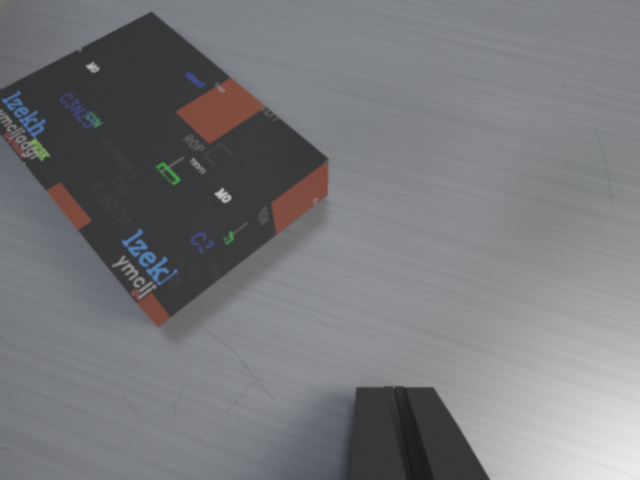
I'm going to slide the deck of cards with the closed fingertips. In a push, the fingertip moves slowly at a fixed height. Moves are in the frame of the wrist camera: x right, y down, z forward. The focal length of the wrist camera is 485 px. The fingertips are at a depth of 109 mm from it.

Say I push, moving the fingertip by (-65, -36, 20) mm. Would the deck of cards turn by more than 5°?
Yes.
